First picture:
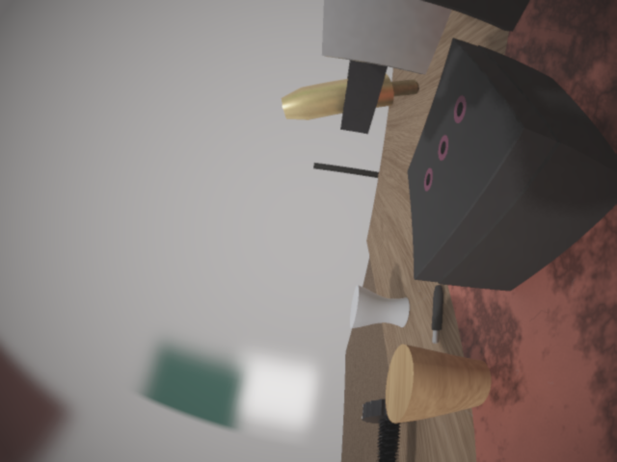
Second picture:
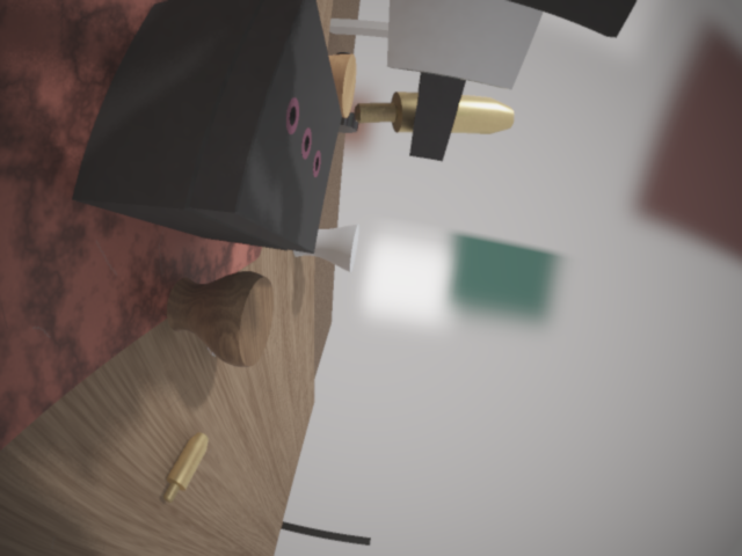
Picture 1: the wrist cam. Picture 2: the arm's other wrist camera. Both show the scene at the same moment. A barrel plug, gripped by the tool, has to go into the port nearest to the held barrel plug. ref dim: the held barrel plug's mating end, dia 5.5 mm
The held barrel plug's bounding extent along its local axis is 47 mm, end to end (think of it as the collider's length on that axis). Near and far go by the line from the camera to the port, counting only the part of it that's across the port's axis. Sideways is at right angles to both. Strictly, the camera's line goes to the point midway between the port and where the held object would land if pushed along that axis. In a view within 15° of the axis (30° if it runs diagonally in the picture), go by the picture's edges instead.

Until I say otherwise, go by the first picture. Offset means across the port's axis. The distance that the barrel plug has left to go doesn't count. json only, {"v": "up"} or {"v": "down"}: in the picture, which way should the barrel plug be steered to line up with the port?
{"v": "down"}
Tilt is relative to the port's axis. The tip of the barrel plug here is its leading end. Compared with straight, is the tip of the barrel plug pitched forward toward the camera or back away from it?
The tip is pitched back away from the camera.
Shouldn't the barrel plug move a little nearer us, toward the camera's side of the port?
No
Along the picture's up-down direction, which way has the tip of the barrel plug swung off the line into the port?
Upward
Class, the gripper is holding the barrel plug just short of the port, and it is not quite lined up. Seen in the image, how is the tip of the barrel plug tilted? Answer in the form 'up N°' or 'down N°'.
up 17°
